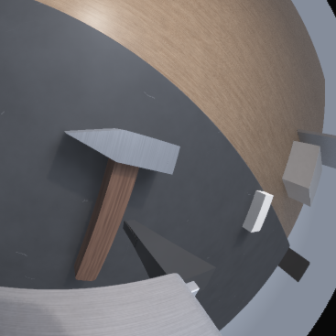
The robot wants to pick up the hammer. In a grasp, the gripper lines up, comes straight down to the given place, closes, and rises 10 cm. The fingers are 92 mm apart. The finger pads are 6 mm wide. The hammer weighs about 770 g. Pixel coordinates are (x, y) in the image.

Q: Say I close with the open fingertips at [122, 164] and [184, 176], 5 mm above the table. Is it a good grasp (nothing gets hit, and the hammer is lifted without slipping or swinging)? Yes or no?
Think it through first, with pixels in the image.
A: Way in: a finger hits the hammer at [126, 171].
Answer: No
